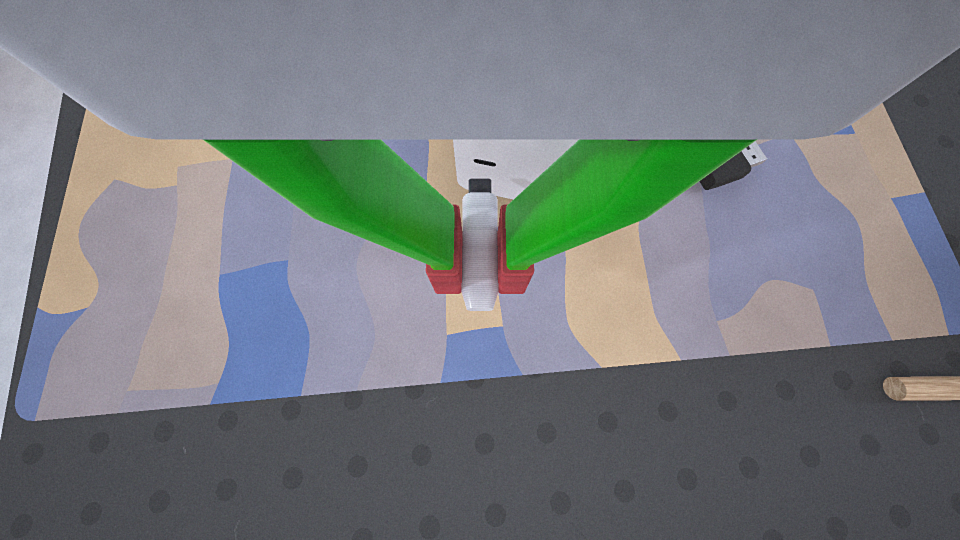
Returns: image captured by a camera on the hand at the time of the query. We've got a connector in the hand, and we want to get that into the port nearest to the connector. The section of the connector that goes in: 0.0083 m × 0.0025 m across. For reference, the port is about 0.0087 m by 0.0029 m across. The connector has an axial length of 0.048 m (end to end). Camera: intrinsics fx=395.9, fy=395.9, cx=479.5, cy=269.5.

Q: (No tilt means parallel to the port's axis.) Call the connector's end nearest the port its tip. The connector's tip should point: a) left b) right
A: b
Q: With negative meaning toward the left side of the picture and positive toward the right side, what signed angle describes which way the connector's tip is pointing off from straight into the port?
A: -13°
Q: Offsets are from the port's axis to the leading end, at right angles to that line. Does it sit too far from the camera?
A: No.
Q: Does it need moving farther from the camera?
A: Yes.
